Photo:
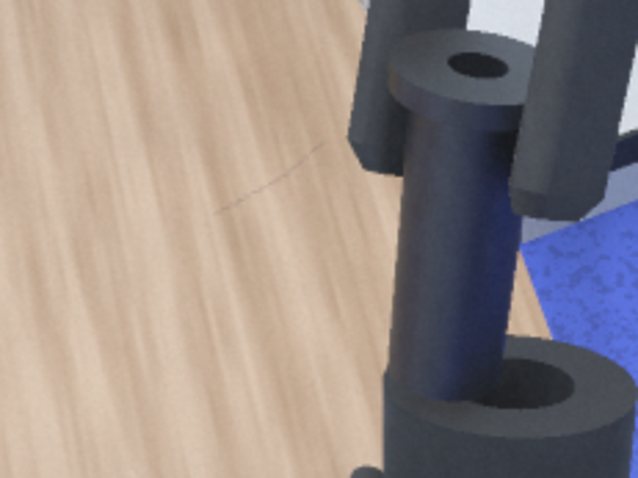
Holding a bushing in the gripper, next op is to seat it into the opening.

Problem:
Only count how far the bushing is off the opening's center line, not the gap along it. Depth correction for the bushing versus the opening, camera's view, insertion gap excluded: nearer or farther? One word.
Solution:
farther

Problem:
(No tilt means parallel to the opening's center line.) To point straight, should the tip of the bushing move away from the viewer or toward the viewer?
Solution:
toward

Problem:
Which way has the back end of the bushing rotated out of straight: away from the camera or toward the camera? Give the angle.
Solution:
Toward the camera, 11°

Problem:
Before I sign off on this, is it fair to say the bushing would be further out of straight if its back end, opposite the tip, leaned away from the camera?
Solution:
No

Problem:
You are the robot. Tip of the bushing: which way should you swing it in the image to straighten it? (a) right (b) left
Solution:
a

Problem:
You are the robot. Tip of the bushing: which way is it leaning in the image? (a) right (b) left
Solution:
b

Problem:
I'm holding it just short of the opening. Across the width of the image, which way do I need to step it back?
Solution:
To the right.

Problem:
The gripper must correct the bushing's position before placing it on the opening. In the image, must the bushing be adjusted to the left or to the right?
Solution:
To the right
